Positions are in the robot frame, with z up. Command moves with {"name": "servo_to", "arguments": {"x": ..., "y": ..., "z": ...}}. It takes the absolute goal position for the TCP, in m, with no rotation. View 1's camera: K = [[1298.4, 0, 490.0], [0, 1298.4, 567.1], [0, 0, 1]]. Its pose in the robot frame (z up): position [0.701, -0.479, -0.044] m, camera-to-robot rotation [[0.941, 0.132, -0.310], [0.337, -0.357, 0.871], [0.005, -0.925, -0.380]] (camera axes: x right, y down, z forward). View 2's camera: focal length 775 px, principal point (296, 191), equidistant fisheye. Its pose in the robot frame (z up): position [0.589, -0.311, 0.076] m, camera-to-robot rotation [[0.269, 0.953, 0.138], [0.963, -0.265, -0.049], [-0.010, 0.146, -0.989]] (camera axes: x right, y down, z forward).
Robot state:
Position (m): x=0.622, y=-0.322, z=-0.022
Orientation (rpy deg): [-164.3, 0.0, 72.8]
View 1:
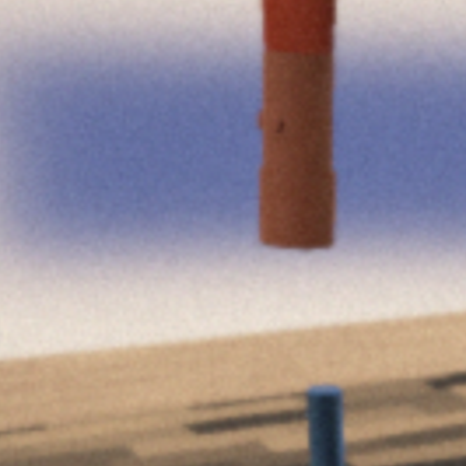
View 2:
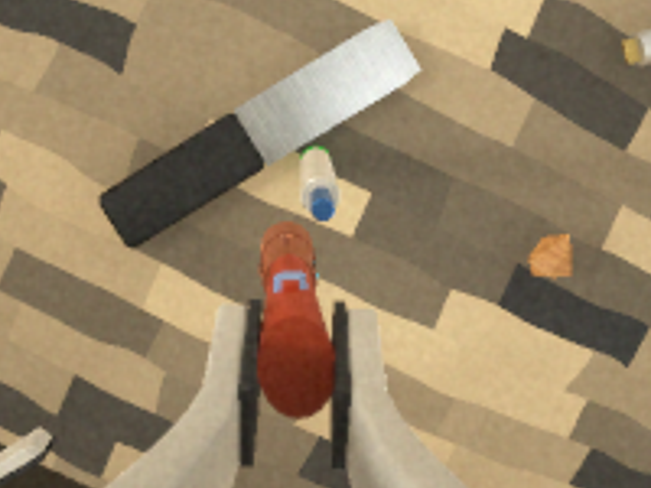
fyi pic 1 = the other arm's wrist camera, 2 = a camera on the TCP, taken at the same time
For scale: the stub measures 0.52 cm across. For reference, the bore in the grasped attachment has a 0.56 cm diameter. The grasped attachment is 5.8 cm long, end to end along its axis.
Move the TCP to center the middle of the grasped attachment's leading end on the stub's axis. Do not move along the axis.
{"name": "servo_to", "arguments": {"x": 0.621, "y": -0.314, "z": -0.022}}
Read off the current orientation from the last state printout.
[-164.3, 0.0, 72.8]
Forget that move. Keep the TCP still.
{"name": "servo_to", "arguments": {"x": 0.622, "y": -0.322, "z": -0.022}}
